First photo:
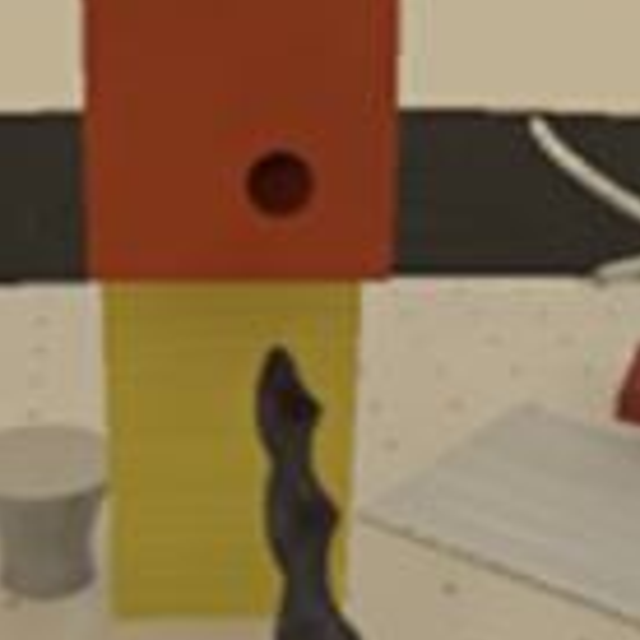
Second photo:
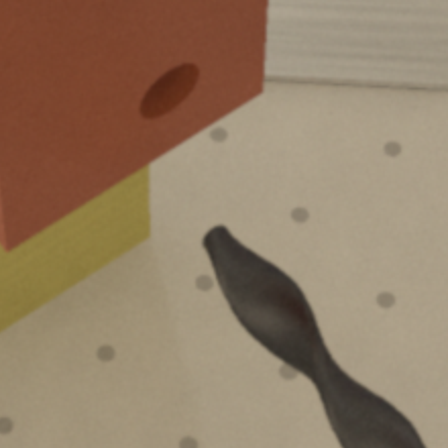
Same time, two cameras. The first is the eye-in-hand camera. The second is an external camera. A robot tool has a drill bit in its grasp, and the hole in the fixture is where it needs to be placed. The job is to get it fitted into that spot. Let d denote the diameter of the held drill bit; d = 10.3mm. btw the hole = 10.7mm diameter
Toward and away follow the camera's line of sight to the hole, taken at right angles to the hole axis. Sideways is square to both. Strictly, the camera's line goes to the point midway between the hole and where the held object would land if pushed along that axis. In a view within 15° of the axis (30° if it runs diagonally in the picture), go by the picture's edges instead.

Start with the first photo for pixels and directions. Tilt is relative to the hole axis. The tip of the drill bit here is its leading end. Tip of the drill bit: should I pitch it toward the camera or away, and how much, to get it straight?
Away, 6°
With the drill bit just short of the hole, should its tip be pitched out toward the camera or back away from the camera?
Back away from the camera
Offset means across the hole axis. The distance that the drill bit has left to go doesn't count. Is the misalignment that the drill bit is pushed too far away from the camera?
Yes
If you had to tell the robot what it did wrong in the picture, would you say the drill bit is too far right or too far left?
I'd say it's too far left.
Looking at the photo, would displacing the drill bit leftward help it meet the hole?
No
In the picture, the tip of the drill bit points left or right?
right
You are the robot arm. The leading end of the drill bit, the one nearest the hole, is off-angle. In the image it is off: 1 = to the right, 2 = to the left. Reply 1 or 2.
1
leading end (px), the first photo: (284, 373)
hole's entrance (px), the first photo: (280, 184)
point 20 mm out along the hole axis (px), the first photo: (290, 222)
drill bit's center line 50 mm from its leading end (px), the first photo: (310, 578)
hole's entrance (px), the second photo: (169, 91)
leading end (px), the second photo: (215, 237)
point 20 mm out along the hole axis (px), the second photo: (257, 187)
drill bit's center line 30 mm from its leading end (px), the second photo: (342, 394)
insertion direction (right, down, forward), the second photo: [-0.54, -0.65, 0.54]
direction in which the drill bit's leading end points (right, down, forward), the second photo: [-0.55, -0.71, 0.44]
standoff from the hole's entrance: 0.0107 m
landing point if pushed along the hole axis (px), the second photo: (171, 188)
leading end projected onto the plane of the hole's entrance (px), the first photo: (279, 346)
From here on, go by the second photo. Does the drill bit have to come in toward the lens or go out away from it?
in
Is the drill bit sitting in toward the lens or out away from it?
out
